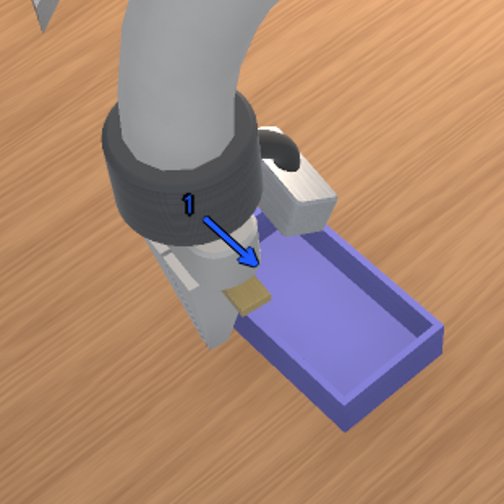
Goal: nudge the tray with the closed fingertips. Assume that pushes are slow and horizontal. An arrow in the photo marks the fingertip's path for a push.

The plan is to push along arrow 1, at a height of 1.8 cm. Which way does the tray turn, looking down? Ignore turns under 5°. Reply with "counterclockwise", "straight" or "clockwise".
straight
